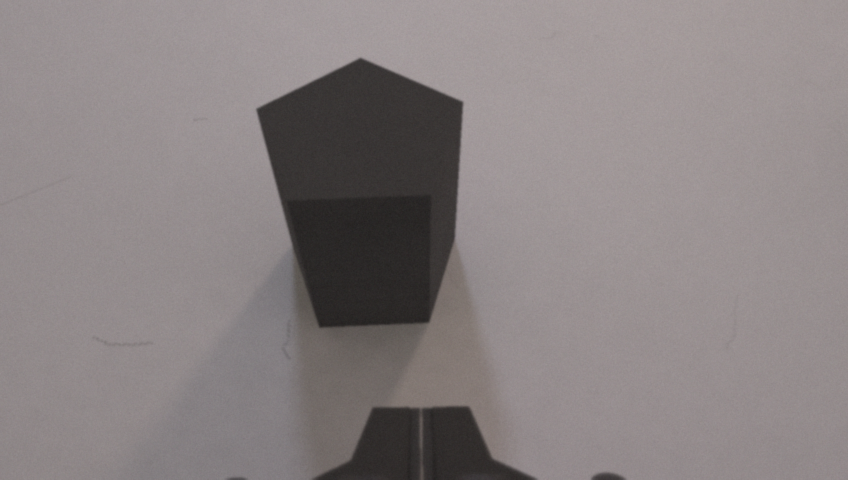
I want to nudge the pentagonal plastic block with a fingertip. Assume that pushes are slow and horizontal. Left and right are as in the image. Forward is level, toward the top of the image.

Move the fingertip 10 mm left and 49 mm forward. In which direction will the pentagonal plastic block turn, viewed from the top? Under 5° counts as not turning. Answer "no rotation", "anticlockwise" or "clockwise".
no rotation
